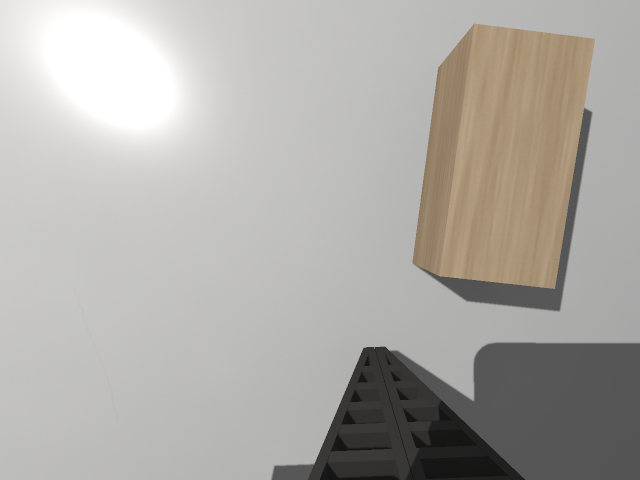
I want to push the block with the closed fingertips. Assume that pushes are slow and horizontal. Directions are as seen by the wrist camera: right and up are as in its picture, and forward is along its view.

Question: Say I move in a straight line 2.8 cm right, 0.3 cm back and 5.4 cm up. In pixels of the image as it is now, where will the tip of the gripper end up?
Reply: [470, 189]

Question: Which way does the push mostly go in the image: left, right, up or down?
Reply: up

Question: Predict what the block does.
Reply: It slides along with almost no turn.
